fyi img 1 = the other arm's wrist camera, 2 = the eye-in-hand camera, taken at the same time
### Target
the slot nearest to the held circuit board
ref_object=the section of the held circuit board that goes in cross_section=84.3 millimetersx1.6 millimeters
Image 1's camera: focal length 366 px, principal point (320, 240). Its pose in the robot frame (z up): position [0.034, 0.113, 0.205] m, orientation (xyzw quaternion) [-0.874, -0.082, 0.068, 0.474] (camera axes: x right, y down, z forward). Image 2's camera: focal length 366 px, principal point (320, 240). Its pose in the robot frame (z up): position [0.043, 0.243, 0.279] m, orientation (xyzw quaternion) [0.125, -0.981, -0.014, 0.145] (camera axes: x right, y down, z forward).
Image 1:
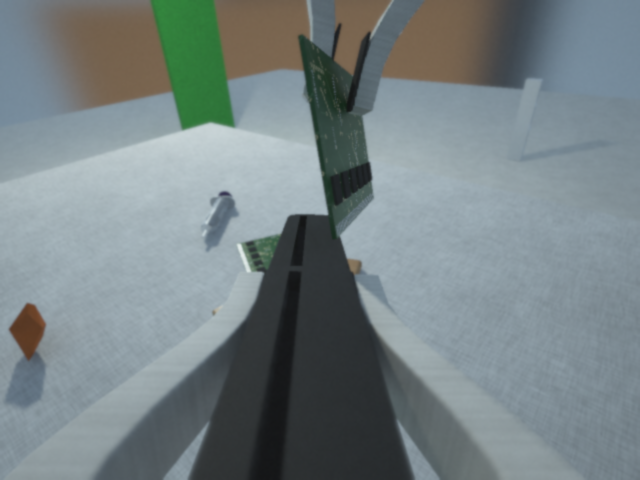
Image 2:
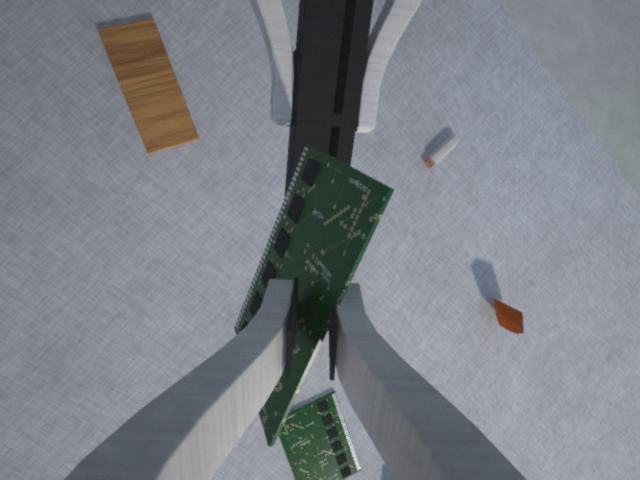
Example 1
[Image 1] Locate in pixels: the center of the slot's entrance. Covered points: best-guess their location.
(300, 233)
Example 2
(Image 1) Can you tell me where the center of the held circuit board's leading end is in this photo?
(358, 214)
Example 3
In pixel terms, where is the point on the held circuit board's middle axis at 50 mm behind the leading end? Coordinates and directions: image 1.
(339, 89)
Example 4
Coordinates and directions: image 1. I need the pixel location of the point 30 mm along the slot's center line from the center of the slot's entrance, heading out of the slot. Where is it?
(302, 160)
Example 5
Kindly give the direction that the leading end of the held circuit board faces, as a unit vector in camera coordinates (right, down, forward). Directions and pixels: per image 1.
[0.17, 0.96, 0.21]
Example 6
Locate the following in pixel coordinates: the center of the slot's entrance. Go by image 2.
(323, 228)
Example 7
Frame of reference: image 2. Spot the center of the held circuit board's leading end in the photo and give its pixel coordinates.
(269, 242)
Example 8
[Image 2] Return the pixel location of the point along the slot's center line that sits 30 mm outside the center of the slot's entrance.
(339, 257)
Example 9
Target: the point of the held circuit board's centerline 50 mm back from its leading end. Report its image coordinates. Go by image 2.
(312, 311)
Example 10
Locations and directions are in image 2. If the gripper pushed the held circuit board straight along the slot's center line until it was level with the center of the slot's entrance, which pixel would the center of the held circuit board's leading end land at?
(268, 234)
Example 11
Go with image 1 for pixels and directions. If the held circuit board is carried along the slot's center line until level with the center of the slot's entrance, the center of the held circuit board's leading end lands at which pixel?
(357, 233)
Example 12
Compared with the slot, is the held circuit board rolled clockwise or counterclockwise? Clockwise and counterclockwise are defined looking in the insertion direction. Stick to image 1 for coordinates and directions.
clockwise
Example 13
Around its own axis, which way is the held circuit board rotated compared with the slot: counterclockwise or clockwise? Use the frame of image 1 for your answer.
clockwise
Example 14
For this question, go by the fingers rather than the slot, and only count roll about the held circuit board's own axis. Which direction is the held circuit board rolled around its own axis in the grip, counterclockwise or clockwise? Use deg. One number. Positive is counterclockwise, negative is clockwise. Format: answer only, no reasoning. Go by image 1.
-22
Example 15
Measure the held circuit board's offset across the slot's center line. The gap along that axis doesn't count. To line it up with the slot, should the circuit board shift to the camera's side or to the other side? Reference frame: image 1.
the camera's side
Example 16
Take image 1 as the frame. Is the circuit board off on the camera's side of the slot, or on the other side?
the other side
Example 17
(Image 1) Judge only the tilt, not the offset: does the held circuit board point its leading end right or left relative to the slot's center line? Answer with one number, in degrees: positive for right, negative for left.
+12
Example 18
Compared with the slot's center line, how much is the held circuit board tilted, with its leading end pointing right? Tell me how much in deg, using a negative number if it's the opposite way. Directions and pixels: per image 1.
+12
